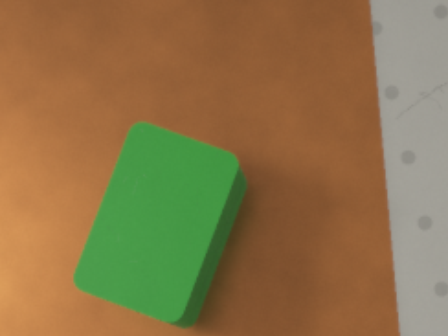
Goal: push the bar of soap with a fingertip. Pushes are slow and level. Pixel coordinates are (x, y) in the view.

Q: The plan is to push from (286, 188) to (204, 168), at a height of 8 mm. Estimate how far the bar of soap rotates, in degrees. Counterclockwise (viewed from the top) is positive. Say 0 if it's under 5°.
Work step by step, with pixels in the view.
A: In the view, it goes mostly left.
The center of mass is at (164, 228). Projected to the push's height, it's at (167, 231).
The push's line passes above the center of mass.
Pushing left, above the center of mass, turns it counterclockwise.
Answer: 22
